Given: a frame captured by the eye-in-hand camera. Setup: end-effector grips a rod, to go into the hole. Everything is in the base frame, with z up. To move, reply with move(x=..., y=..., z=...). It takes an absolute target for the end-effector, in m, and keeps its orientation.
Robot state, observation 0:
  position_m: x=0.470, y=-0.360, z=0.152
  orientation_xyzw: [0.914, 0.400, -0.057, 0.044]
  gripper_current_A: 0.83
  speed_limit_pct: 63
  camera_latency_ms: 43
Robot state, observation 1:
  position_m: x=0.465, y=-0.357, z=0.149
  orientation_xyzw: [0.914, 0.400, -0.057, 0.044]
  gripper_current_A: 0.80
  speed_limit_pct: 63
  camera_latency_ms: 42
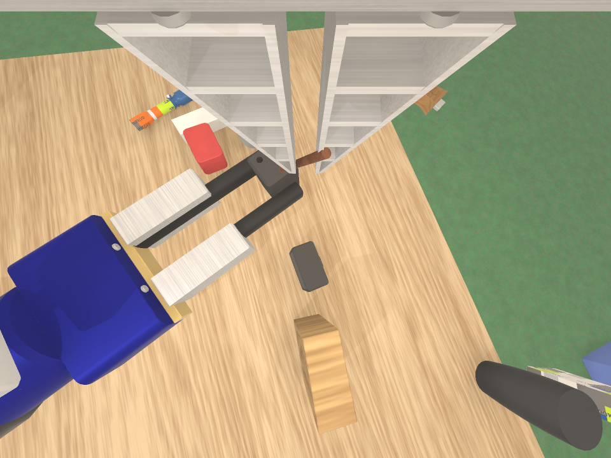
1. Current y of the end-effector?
-0.357
